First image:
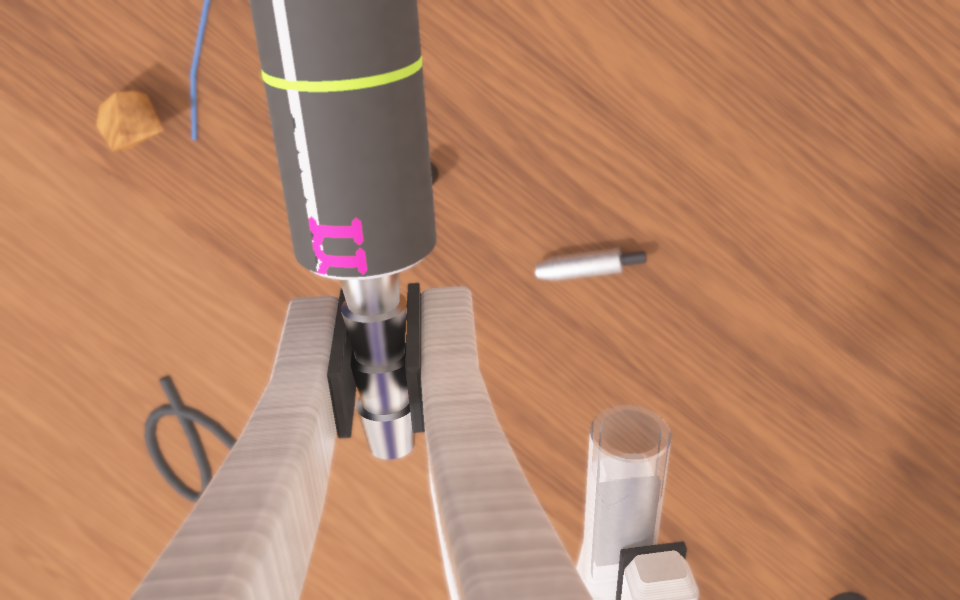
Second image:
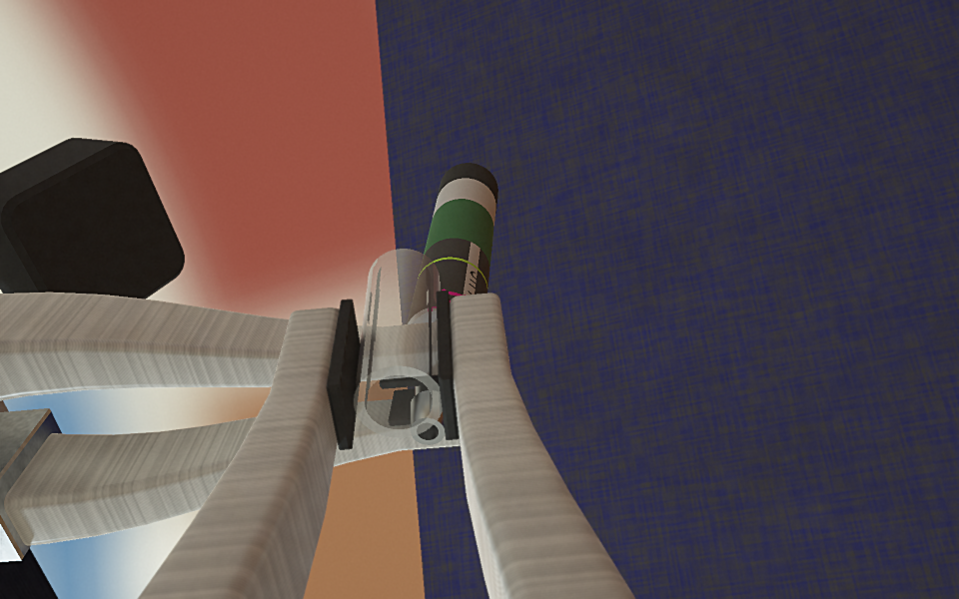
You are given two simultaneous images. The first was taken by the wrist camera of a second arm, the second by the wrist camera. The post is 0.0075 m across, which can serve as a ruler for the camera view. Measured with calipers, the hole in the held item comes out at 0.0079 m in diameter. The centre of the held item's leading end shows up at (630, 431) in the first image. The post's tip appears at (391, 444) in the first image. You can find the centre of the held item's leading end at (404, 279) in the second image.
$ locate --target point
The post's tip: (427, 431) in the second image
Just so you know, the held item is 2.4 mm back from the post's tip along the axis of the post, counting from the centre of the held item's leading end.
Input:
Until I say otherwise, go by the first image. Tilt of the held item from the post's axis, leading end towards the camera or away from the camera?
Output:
Towards
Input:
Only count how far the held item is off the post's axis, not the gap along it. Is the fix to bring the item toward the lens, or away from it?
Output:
Toward the lens, 4.0 mm.
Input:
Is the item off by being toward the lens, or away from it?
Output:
Away from the lens, 4.0 mm.
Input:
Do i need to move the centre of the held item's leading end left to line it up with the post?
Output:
Yes
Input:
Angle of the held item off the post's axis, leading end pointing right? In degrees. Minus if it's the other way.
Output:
1
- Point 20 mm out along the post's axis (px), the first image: (406, 558)
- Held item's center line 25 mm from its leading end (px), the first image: (618, 552)
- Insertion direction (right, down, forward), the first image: [-0.05, -0.87, -0.50]
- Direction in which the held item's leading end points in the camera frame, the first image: [-0.04, -0.80, -0.59]
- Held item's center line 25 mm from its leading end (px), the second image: (399, 379)
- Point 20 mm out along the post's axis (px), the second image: (412, 519)
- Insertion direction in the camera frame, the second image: [0.06, -0.51, 0.86]
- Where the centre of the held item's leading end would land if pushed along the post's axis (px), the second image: (406, 271)
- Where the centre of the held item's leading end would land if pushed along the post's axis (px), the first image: (631, 416)
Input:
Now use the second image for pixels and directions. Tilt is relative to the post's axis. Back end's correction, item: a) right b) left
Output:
b
